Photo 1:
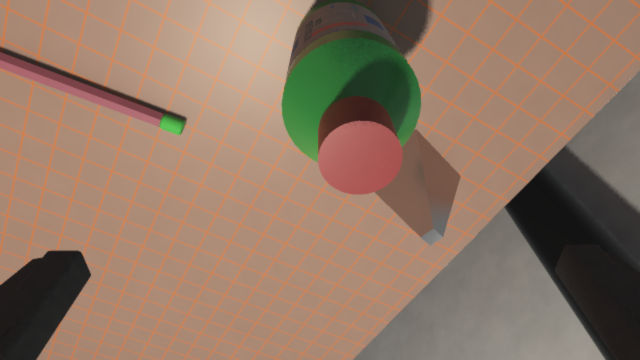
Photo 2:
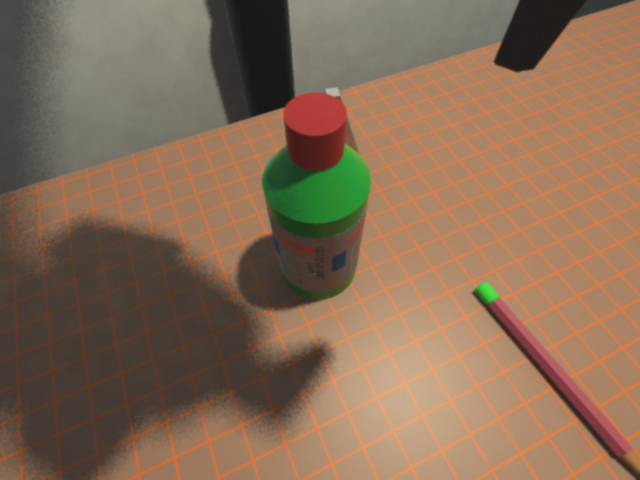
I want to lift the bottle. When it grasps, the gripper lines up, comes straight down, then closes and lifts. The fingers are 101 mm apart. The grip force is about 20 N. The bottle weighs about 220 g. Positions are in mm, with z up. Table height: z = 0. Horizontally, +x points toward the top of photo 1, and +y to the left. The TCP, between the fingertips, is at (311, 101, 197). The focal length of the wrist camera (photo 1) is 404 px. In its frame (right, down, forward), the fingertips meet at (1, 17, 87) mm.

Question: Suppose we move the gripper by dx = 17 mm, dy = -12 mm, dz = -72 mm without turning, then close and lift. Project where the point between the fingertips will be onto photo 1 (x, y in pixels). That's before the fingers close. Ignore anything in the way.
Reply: (355, 76)

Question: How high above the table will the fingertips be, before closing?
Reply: 125 mm

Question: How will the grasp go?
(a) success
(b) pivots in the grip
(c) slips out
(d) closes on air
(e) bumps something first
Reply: d

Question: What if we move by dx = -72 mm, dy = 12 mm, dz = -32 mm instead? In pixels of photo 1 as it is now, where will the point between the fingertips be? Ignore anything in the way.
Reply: (288, 344)
